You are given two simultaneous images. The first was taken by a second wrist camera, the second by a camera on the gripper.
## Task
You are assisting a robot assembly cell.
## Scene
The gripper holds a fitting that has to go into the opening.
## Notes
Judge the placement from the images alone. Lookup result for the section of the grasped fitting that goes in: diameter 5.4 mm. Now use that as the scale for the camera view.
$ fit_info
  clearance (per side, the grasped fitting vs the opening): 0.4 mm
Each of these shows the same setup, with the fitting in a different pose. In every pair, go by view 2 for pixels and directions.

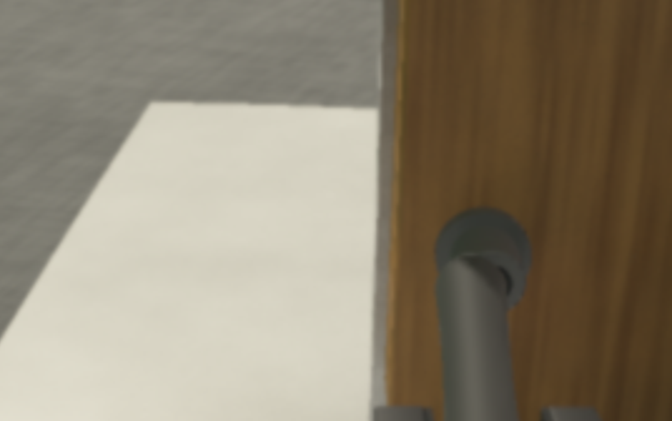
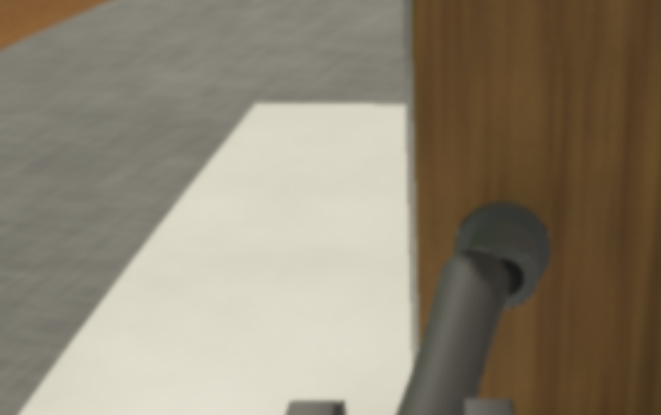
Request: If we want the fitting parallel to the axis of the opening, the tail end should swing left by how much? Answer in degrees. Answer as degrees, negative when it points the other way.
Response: -5

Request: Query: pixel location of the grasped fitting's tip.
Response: (479, 264)

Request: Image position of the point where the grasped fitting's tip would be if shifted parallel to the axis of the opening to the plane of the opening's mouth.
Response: (479, 263)

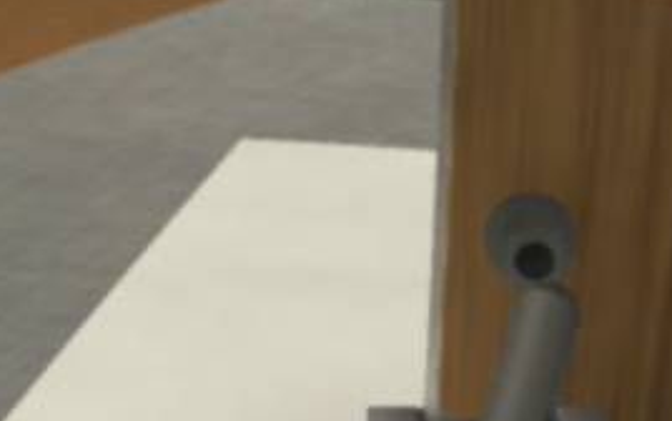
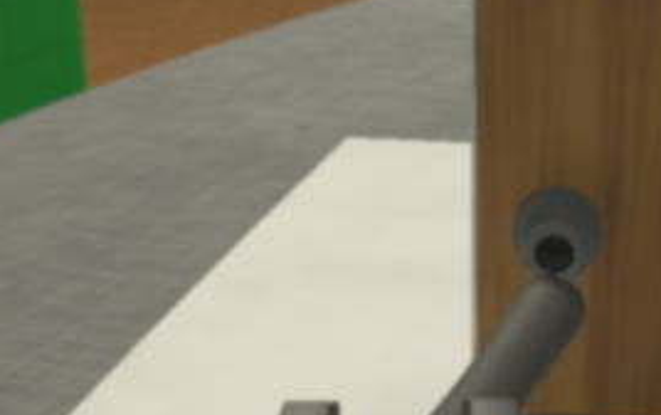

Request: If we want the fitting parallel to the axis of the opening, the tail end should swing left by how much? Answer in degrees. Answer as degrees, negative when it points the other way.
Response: -9

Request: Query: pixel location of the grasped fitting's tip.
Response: (561, 292)

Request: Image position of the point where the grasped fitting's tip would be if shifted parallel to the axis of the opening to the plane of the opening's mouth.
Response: (565, 262)

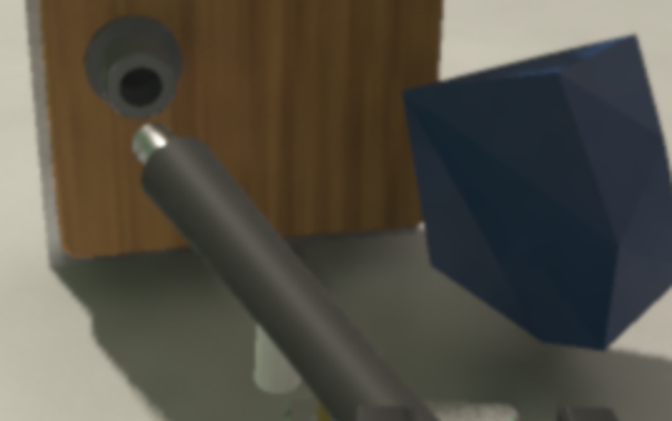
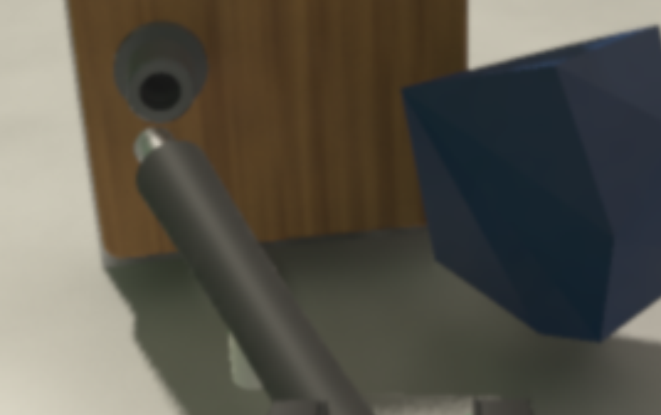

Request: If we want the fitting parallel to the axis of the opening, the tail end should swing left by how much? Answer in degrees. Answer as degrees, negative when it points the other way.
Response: 17

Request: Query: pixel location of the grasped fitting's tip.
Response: (153, 144)

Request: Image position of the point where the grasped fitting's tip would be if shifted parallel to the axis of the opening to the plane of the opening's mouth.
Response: (154, 87)

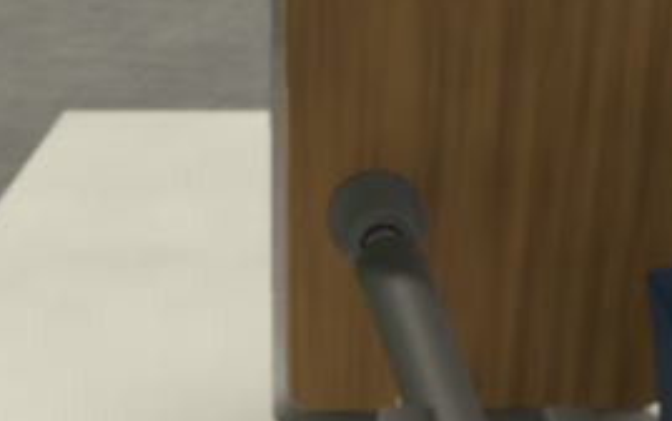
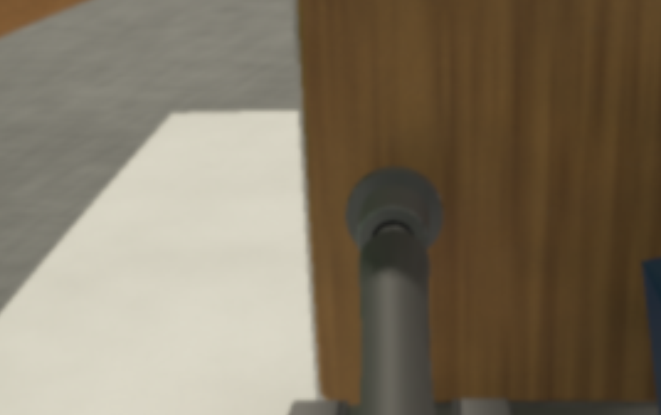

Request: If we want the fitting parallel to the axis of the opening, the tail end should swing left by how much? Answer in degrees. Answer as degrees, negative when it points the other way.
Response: 1

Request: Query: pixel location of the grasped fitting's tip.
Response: (393, 243)

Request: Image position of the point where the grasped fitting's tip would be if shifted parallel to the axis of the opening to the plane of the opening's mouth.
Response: (393, 241)
